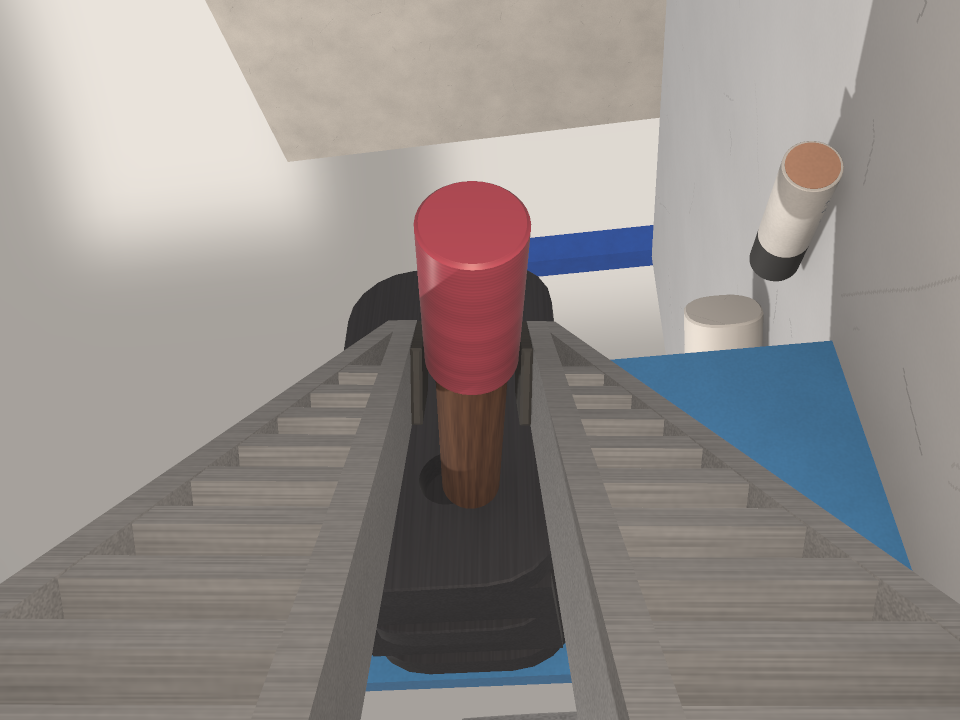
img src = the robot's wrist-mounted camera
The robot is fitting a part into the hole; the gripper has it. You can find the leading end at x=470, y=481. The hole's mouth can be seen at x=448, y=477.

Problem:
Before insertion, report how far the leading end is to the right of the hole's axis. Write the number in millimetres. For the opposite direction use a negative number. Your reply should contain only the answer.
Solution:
+3.8
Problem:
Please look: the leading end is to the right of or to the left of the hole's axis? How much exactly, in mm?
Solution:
3.8 mm right
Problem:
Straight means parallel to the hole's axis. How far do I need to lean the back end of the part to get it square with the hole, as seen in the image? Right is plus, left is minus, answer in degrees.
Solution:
-7°
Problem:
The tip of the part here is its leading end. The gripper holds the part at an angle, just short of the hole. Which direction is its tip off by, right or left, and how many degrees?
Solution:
Left, 7 degrees
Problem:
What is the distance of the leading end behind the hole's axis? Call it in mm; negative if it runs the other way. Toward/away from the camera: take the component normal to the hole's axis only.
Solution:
-3.2
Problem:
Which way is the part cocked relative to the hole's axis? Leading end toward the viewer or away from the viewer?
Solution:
Away
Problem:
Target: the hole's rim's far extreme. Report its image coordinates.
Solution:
x=441, y=453
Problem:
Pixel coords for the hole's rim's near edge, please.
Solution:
x=456, y=502
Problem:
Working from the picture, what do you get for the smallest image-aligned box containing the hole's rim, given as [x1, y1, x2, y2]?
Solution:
[419, 452, 478, 504]
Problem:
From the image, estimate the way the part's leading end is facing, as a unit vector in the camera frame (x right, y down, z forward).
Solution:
[-0.01, 0.53, 0.85]
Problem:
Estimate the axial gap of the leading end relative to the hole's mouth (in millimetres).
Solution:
1.3
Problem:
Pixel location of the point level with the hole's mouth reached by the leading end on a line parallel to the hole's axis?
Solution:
x=471, y=485
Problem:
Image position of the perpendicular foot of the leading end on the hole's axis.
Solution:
x=447, y=474
